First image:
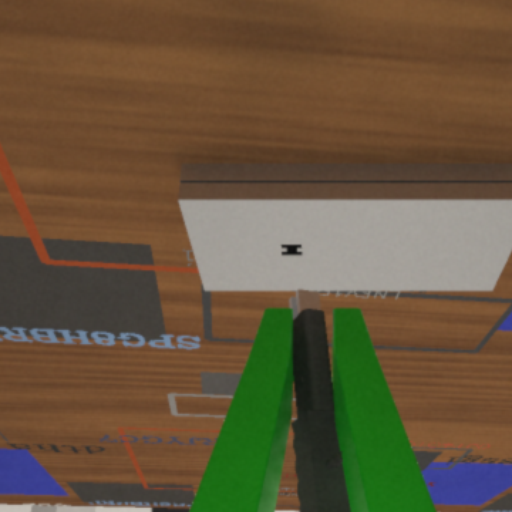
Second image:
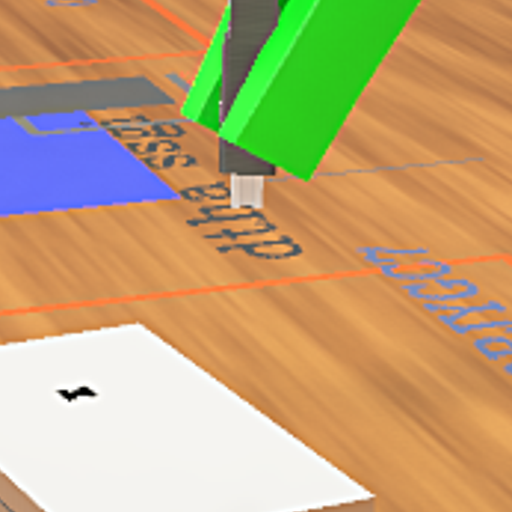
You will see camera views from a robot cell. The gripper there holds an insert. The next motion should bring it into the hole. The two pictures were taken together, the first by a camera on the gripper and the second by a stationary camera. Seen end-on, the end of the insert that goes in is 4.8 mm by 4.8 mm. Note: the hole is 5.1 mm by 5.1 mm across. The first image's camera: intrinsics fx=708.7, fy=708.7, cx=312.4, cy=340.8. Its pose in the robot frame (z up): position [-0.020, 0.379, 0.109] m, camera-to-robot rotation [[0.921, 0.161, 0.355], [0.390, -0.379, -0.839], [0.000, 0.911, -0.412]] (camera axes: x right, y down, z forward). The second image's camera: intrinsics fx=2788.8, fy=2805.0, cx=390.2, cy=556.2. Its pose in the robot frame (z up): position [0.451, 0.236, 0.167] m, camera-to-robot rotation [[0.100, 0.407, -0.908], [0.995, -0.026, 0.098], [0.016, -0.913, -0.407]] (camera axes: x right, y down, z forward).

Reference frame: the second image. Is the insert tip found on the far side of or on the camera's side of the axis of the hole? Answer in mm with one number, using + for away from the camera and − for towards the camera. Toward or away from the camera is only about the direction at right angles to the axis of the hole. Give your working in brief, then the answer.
The second image: tip at (246, 202), hole at (77, 393)
The first image: tip at (303, 295), hole at (291, 250)
Let g be the gap along the axis, d the offset away from the second image's camera, and s the offset to the right in the second image
s ≈ 27.0 mm
In the second image it looks 29.0 mm out along the axis: 0.94 g + 0.35 d - 0.01 s = 29.0
In the first image it looks 2.7 mm across the axis (right is positive): -0.93 d + 0.38 s = 2.7
Solving: g = 28.1 mm, d = 8.1 mm
So: 8.1

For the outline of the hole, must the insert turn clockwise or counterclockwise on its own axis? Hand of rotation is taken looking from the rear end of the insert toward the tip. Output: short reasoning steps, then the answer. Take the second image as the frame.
Across its tip, its midline runs from (230, 202) to (261, 203)
Matched to the hole, that would run from (232, 204) to (259, 200)
So it's rolled about 25° clockwise
So: counterclockwise

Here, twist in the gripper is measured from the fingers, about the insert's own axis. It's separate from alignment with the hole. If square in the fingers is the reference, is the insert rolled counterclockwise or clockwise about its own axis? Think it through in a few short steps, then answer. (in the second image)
Across its tip, its midline runs from (230, 202) to (261, 203)
Square in the fingers, that would run from (232, 204) to (259, 200)
So it's rolled about 25° clockwise
So: clockwise

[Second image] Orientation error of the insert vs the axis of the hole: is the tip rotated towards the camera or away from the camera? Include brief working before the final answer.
Tip at (246, 202)
30 mm back along its center line: (253, 16)
If it were straight, that would be at (245, 11)
The difference has a component of 4.1 px towards the camera
At about 1.55 px/mm, that's 4.1 / 1.55 = 2.6 mm
Its rear end leans asin(2.6 / 30) = 5° that way, so its tip points away from the camera
So: away

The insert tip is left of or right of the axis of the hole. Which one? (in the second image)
right

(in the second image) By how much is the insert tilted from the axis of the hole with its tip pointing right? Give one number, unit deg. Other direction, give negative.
-2

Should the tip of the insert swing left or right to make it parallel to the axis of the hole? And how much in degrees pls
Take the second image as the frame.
2 deg right
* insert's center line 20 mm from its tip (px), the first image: (313, 384)
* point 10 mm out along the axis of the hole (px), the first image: (291, 283)
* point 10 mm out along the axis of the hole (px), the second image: (75, 332)
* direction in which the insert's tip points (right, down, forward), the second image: [-0.06, 0.87, 0.48]
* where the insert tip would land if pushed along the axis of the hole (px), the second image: (247, 373)
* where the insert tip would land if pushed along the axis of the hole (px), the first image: (304, 184)

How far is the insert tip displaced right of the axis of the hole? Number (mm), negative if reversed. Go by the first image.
2.9
